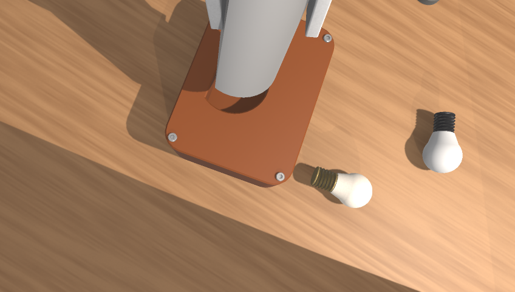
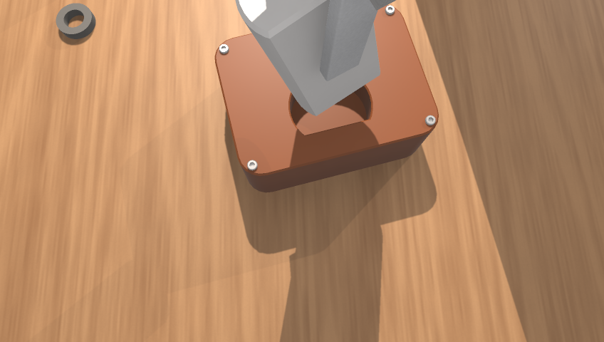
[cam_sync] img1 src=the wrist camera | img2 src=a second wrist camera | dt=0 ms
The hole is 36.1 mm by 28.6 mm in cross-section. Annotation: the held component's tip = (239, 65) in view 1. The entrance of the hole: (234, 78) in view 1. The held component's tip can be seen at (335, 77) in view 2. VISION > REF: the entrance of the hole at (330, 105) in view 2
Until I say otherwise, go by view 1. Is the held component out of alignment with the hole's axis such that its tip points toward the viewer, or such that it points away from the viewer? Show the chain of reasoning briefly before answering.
If it were straight, the held component would be seen about 22° from end-on
It's seen about 35° from end-on
Its top leans 35 - 22 = 13° away from the viewer, so its tip points toward the viewer
Answer: Toward
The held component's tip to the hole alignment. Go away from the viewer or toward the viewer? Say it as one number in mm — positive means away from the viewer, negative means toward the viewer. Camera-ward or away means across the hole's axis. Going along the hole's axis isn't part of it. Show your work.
View 1: tip at (239, 65), hole at (234, 78)
View 2: tip at (335, 77), hole at (330, 105)
Let g be the gap along the axis, d the offset away from view 1's camera, and s the offset to the right in view 1
s ≈ 1.4 mm
In view 1 it looks 6.4 mm out along the axis: 0.33 g + 0.94 d - 0.01 s = 6.4
In view 2 it looks 10.8 mm out along the axis: 0.41 g - 0.55 d + 0.73 s = 10.8
Solving: g = 22.4 mm, d = -1.1 mm
Answer: +1.1
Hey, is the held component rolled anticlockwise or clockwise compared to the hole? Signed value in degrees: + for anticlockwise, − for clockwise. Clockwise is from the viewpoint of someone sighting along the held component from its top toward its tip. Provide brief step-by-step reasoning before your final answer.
Across its tip, its midline runs from (211, 60) to (265, 69)
Matched to the hole, that would run from (213, 55) to (264, 74)
So it's rolled about 15° anticlockwise
Answer: +15
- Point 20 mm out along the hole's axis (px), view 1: (236, 64)
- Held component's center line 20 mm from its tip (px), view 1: (246, 37)
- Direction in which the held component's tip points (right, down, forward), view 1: [-0.19, 0.36, 0.92]
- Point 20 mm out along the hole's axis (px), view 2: (333, 84)
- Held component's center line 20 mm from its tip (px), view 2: (325, 53)
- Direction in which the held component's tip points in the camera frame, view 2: [0.24, 0.20, 0.95]
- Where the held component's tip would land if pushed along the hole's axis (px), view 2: (331, 101)
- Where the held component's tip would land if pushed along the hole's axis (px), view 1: (236, 81)
